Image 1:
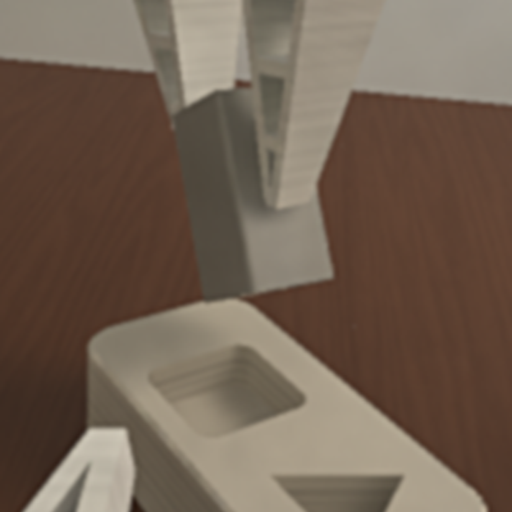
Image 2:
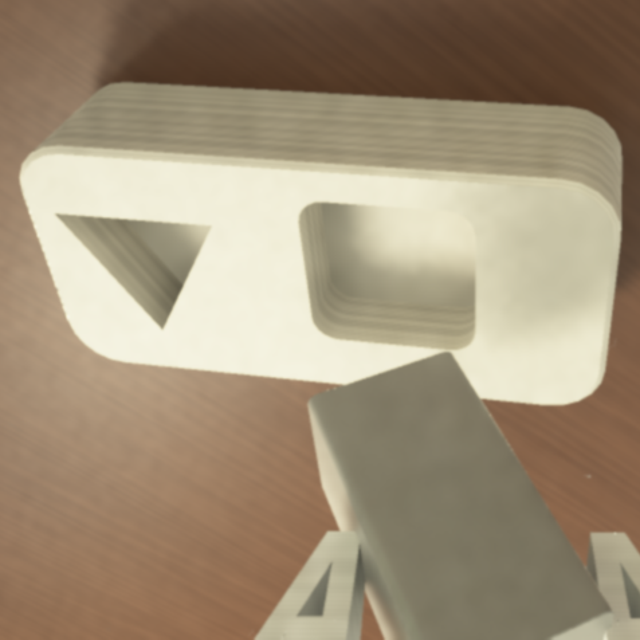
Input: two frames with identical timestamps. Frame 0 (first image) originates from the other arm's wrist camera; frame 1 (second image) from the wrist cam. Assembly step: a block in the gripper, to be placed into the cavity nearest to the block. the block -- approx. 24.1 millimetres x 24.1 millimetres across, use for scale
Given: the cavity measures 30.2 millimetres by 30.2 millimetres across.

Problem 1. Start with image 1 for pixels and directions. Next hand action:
Tilt the block's rear end 15.0° right and 30.4° to the near side, pivoting on its leading end. Move the block 8 mm left and 10 mm to the near side. Then guide it straight in.
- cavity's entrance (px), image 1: [226, 387]
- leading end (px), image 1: [268, 291]
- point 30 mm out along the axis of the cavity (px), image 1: [234, 277]
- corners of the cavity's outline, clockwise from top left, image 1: [140, 373], [245, 341], [314, 402], [204, 443]
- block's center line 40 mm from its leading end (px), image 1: [239, 131]
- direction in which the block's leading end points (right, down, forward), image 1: [0.19, 0.97, -0.15]
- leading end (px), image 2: [385, 421]
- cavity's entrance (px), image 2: [389, 279]
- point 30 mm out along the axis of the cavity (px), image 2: [345, 402]
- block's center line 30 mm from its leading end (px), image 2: [463, 575]
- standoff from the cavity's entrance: 21 mm
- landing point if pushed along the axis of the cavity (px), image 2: [411, 335]
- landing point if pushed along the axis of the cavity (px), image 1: [261, 366]
